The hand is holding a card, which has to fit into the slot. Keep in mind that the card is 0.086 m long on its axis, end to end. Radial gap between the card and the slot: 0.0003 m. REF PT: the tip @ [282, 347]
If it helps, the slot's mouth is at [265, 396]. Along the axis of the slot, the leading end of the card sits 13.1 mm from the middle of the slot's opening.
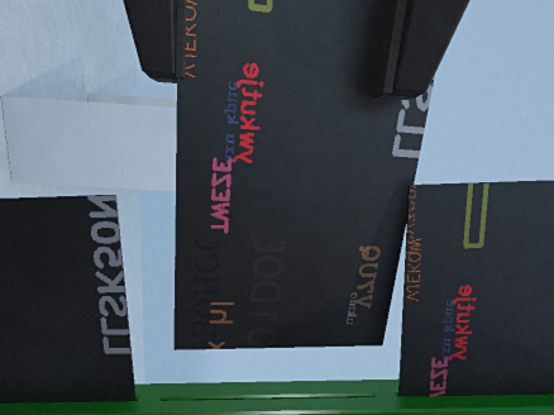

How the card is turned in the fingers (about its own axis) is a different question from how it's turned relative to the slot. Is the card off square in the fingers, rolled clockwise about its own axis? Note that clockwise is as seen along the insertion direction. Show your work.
Across its tip, its midline runs from [179, 349] to [376, 345]
Square in the fingers, that would run from [181, 339] to [384, 355]
So it's rolled about 12° counterclockwise
So: no

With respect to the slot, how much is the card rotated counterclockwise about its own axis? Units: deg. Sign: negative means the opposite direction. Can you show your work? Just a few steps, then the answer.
Across its tip, its midline runs from [179, 349] to [376, 345]
Matched to the slot, that would run from [181, 339] to [384, 355]
So it's rolled about 12° counterclockwise
So: 12

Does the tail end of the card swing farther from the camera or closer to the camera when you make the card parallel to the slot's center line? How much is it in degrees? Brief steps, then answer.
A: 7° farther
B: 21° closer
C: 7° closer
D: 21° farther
If it were straight, the card would be seen about 71° from end-on
It's seen about 64° from end-on
Its tail end leans 71 - 64 = 7° closer to the camera, so its tip points farther from the camera
So: A

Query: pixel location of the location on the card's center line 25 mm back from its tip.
[293, 250]

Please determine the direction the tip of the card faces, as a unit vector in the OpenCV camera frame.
[-0.07, 0.93, 0.35]

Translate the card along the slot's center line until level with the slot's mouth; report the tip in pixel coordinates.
[283, 395]
